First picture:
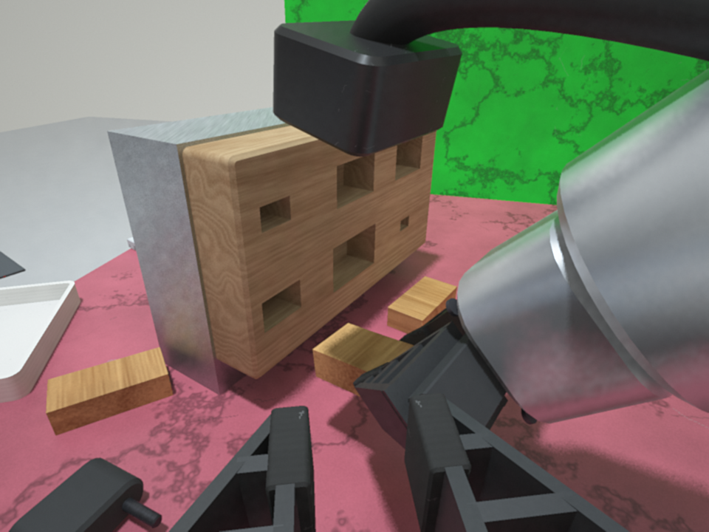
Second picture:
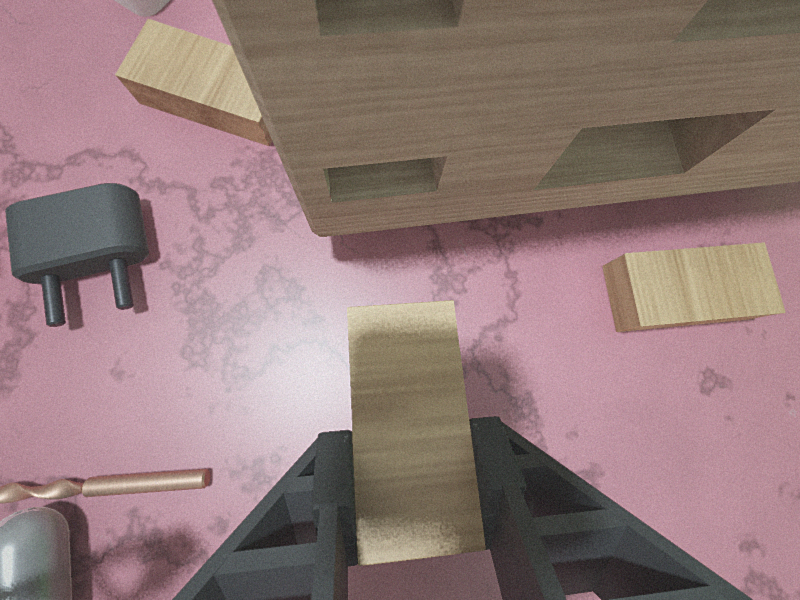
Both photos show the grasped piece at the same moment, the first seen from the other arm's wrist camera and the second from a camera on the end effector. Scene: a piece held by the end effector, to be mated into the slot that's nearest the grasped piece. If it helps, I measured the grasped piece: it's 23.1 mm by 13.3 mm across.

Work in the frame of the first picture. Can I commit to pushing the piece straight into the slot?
Not yet. Tilt the piece's back end 7 degrees to the far side, pivoting on its tip. Move the piece 9 mm toward the top of the picture and 8 mm to the near side. Then slide it straight in.
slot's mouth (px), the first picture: (282, 305)
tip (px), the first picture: (332, 348)
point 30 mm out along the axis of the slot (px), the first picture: (339, 327)
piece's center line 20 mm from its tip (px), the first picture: (371, 364)
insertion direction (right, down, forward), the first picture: [-0.84, -0.26, 0.47]
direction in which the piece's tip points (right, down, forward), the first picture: [-0.80, -0.19, 0.57]
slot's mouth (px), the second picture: (385, 181)
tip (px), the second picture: (399, 311)
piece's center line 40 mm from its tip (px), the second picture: (415, 502)
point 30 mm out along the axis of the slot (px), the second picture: (406, 317)
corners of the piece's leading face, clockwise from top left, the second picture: (346, 306), (453, 299), (444, 316), (350, 322)
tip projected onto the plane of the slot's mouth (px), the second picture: (383, 205)
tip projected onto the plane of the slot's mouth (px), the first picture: (284, 328)

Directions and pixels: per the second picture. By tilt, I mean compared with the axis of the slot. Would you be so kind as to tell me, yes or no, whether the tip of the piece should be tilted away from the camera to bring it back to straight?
No

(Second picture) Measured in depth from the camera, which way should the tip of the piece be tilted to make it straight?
Toward the camera
